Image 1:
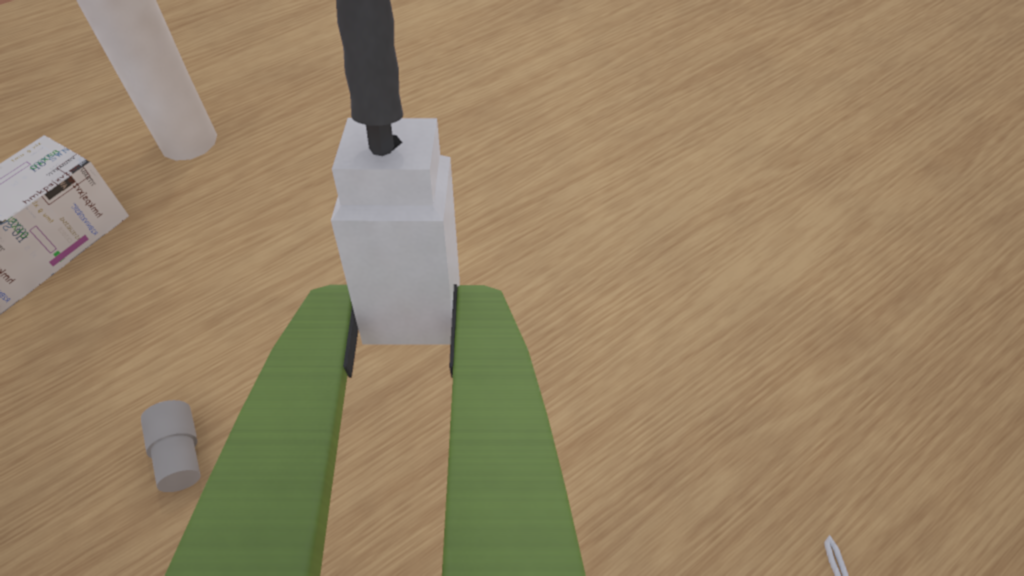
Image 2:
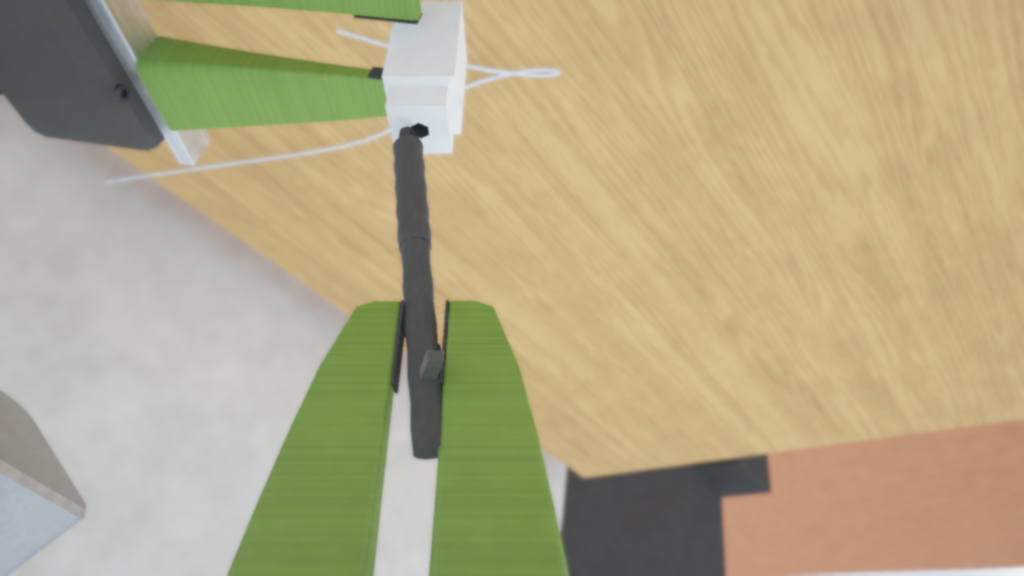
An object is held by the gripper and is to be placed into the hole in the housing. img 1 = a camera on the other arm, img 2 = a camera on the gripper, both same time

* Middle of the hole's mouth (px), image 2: [419, 130]
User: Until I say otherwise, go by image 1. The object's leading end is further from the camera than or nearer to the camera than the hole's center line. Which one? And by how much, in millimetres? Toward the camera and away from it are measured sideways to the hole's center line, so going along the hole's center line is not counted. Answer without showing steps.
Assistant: 2.8 mm nearer
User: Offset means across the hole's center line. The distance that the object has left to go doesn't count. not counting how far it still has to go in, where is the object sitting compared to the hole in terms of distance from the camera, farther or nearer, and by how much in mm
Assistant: nearer, 2.8 mm
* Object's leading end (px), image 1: [382, 151]
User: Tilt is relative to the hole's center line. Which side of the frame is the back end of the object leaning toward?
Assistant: Right
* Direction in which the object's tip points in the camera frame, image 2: [-0.14, -0.80, 0.59]
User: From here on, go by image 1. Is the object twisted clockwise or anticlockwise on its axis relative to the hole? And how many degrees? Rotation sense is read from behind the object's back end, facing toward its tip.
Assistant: 19° clockwise
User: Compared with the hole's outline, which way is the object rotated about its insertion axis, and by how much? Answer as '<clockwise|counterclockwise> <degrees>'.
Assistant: clockwise 19
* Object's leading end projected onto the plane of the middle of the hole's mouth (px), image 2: [406, 129]
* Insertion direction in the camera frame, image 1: [-0.01, 0.69, 0.72]
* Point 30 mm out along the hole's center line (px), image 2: [406, 229]
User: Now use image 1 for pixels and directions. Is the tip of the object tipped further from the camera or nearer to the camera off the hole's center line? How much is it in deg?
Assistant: 8° nearer
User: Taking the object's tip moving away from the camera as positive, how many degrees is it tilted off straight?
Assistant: -8°
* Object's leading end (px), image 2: [406, 131]
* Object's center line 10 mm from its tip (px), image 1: [373, 86]
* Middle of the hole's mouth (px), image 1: [386, 142]
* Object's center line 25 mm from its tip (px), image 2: [412, 210]
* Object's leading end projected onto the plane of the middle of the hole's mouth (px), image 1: [382, 153]
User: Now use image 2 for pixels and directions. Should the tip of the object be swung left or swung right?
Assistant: It should be swung right.
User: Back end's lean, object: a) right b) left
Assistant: a
